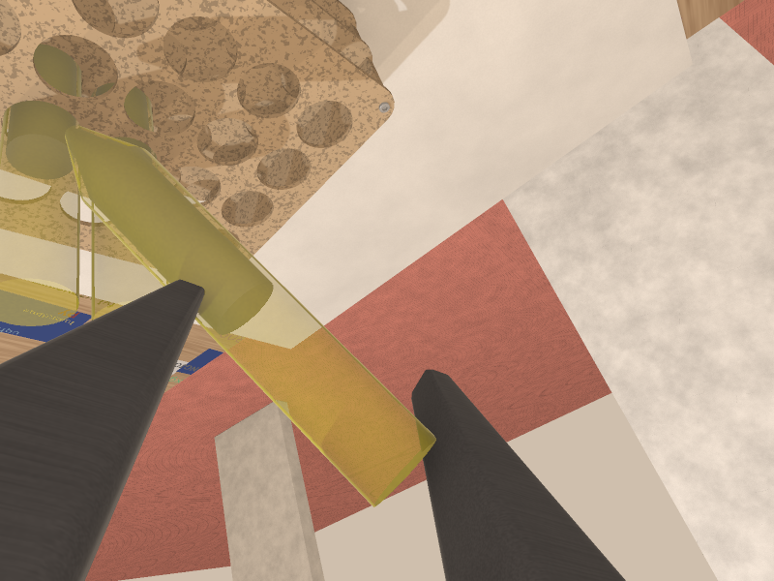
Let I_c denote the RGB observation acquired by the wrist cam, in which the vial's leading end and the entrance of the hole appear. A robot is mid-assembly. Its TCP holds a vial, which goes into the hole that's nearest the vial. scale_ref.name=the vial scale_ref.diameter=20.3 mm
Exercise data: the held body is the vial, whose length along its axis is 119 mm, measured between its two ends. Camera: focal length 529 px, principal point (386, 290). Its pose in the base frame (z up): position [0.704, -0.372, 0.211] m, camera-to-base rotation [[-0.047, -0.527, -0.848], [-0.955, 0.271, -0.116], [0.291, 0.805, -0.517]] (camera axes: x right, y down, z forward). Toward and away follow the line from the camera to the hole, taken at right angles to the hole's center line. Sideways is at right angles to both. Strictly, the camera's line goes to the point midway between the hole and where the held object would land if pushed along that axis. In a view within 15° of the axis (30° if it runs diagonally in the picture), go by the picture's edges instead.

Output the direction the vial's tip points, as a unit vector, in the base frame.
[0.25, 0.48, -0.84]

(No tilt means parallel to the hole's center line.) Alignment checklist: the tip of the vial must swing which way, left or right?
right

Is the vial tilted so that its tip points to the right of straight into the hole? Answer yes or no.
no

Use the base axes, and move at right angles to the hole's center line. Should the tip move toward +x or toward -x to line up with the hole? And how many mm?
0 mm

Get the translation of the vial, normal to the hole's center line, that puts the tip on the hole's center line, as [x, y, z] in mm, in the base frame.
[-0.1, -0.2, 0.0]

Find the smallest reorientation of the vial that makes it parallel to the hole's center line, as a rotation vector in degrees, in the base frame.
[-29, 15, 0]

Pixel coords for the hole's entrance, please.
(76, 69)

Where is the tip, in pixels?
(74, 133)

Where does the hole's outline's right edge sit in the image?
(117, 78)

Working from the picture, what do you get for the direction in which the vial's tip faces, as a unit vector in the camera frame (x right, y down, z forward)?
[-0.71, -0.68, 0.17]

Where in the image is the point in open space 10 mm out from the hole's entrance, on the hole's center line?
(76, 91)

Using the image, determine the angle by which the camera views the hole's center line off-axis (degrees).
33.9

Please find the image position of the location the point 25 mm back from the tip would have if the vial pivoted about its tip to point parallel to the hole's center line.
(72, 202)

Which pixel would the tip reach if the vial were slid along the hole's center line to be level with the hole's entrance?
(75, 69)
